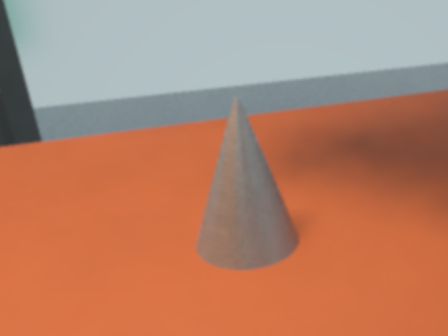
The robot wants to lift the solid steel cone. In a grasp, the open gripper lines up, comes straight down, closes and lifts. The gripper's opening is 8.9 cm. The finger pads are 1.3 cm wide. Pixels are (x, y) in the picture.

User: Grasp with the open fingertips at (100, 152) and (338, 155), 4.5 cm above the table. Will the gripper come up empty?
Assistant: Yes
